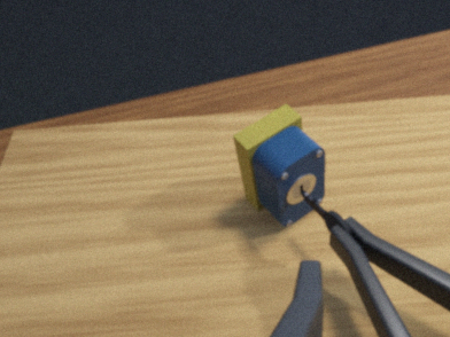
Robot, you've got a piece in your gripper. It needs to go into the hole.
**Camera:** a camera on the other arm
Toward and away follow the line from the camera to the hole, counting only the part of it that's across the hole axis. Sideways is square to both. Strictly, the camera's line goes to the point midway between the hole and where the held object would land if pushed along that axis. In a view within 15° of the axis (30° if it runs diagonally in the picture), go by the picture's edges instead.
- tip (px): [302, 192]
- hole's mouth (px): [301, 189]
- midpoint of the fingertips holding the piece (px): [340, 230]
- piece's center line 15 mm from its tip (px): [318, 207]
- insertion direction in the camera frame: [-0.62, -0.60, 0.50]
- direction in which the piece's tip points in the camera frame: [-0.60, -0.61, 0.51]
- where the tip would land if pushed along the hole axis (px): [298, 188]
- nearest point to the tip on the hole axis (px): [305, 193]
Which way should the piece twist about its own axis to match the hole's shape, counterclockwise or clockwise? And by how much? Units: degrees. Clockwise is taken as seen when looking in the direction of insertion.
Unclear from this view: somewhere between 29° clockwise and 9° counterclockwise. A closer look or another angle would help.
